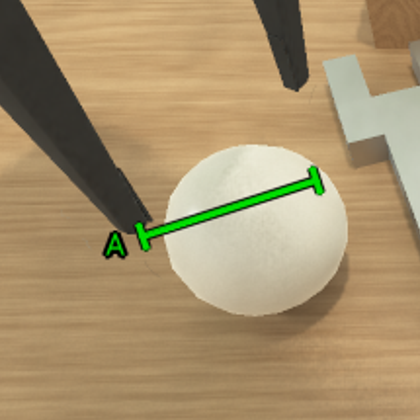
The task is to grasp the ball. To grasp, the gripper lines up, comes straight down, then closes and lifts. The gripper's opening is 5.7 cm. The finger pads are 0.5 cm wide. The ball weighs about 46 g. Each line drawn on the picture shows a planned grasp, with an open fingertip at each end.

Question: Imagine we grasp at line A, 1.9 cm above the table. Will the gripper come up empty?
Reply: Yes
